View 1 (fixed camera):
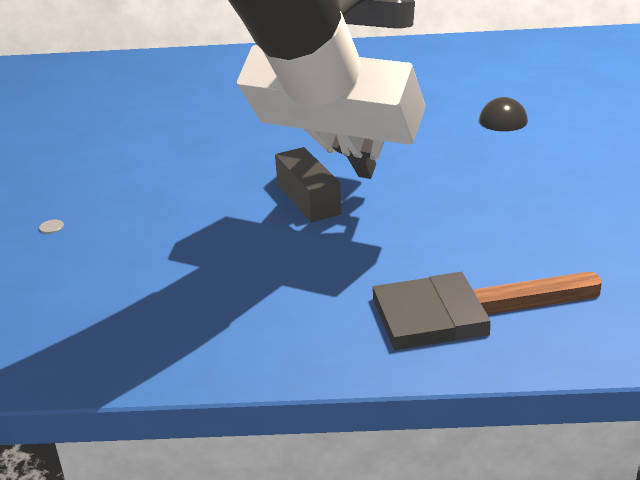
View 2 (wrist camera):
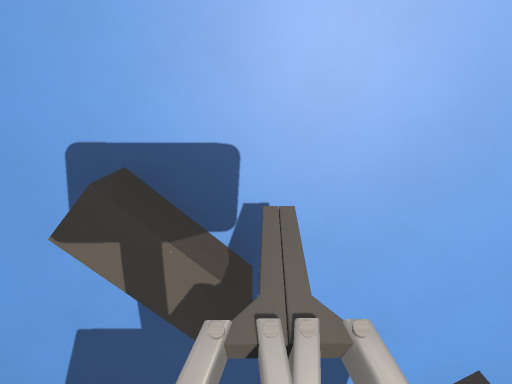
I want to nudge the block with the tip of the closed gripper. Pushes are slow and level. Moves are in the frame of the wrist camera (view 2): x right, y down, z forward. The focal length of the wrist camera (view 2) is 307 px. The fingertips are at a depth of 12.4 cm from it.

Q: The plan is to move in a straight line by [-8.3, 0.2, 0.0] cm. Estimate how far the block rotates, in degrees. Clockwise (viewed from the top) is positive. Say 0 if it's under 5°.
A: -31

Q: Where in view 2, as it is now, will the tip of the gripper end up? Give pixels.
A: [71, 224]

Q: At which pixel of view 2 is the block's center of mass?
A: [164, 254]

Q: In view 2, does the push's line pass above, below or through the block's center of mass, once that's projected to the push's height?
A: Above it

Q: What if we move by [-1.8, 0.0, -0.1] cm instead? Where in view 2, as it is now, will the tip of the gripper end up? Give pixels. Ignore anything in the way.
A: [232, 217]
